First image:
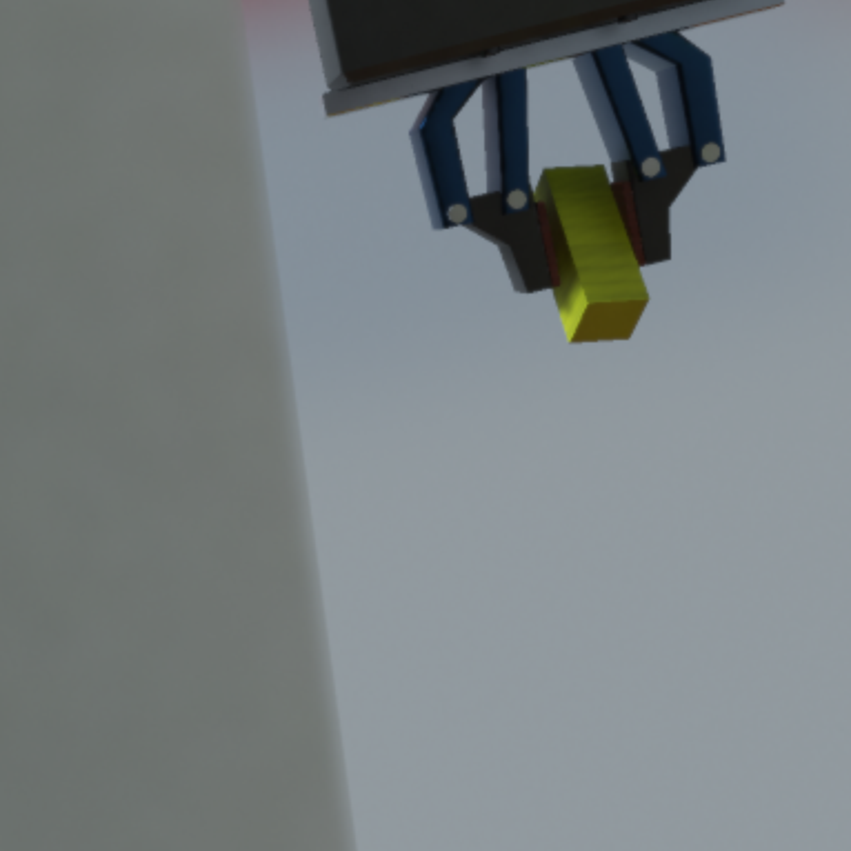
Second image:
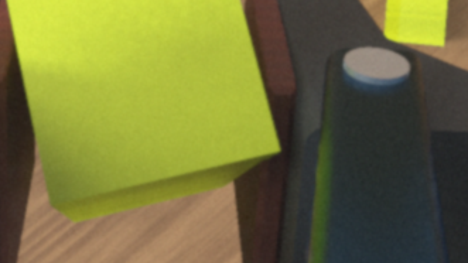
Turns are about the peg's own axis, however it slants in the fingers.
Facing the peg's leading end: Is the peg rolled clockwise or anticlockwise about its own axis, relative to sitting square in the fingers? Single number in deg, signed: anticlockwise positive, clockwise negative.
-15

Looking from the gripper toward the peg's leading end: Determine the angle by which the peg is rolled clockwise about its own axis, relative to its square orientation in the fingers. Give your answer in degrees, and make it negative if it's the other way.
-15

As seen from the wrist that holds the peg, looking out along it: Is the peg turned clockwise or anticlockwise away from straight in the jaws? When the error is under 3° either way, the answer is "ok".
anticlockwise
